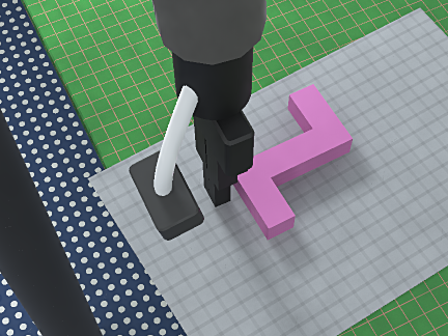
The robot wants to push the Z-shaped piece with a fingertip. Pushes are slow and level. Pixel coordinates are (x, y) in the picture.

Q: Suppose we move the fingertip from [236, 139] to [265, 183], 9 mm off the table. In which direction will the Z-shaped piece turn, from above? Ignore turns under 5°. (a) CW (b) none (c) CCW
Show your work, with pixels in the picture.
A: In the picture, it goes mostly down.
The center of mass is at [291, 159].
The push's line passes left of the center of mass.
Pushing down, left of the center of mass, turns it counterclockwise.
Answer: c
